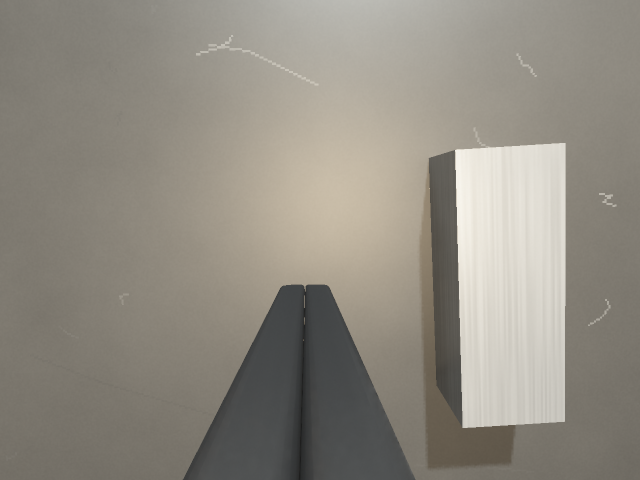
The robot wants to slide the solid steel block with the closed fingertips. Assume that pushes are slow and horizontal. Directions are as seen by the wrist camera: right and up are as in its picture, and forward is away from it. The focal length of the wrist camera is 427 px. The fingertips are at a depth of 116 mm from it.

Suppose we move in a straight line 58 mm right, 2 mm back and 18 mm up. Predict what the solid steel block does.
It slides, and turns clockwise by about 20° (seen from above).

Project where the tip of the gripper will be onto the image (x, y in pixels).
[520, 223]

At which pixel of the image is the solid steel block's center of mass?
[492, 280]

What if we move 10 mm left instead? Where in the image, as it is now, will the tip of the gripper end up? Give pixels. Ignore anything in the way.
[270, 289]

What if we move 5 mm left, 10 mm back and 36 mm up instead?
[284, 151]

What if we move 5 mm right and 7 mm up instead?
[324, 262]

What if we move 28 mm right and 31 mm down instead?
[409, 404]
